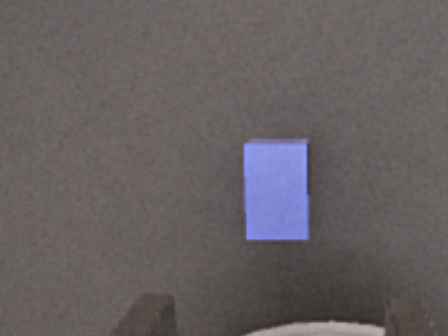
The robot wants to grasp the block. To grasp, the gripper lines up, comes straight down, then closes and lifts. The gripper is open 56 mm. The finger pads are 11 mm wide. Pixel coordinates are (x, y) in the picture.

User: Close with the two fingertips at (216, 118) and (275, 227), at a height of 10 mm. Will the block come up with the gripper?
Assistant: No
